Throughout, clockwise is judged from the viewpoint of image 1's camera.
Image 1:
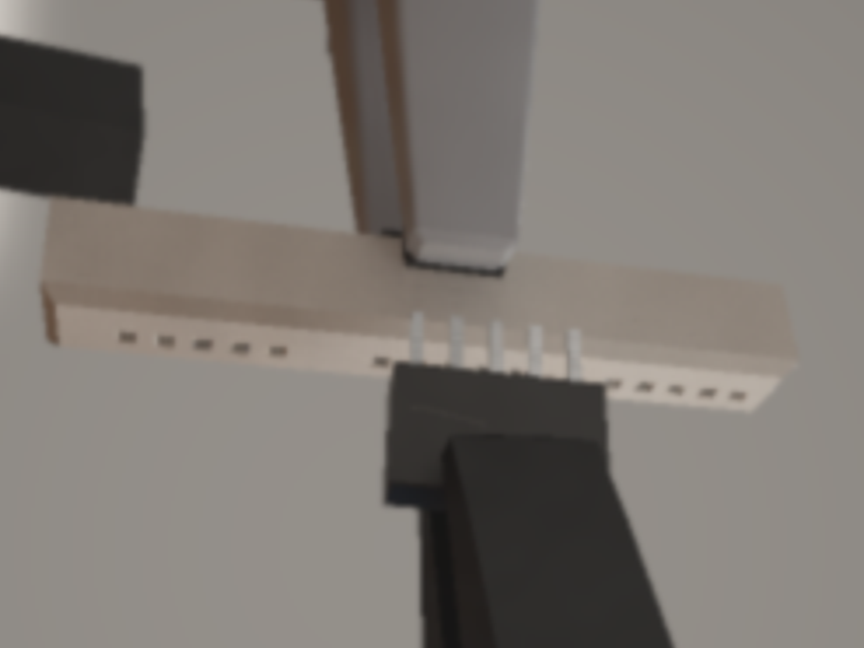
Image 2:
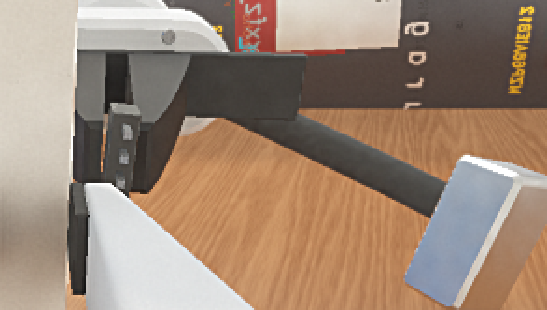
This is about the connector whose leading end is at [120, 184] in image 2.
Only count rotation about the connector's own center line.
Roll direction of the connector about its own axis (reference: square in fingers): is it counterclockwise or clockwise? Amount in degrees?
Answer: 4° counterclockwise
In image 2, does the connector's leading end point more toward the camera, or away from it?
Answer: toward
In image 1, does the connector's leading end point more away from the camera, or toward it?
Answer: away
